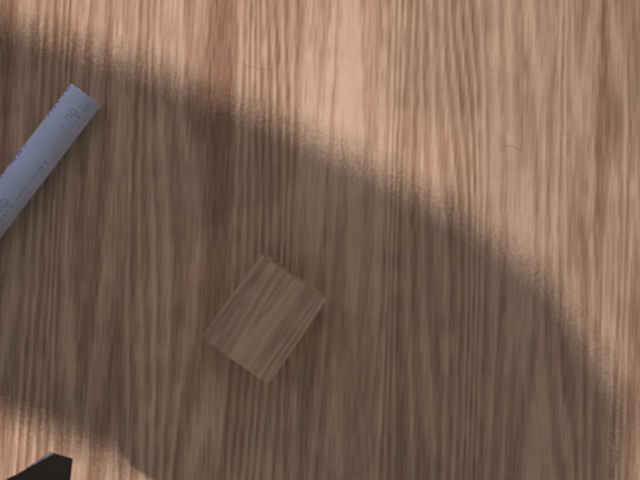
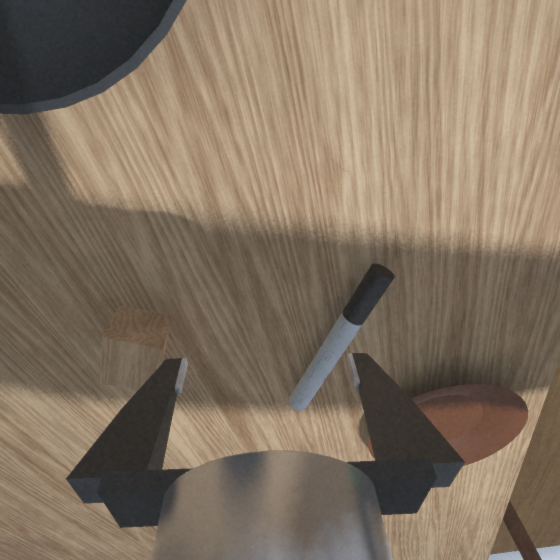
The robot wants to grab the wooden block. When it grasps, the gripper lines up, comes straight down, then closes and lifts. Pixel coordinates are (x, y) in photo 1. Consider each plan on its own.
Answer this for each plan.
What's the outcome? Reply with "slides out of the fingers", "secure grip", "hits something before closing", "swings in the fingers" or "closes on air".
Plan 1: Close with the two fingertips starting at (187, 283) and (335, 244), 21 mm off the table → slides out of the fingers
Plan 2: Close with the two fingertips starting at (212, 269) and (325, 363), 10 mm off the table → secure grip
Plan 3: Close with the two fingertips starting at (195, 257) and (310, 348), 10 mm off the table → secure grip
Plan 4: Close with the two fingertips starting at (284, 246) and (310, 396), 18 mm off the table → slides out of the fingers
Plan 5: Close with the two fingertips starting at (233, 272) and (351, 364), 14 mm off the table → secure grip
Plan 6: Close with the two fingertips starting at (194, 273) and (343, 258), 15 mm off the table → slides out of the fingers
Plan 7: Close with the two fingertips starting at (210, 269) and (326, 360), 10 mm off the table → secure grip
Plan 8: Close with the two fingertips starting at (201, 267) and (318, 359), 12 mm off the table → secure grip
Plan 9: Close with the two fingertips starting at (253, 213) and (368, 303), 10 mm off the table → closes on air
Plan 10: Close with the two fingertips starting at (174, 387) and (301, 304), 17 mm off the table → hits something before closing
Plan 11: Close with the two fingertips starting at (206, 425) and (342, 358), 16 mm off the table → closes on air
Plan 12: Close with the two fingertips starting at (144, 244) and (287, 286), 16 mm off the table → hits something before closing
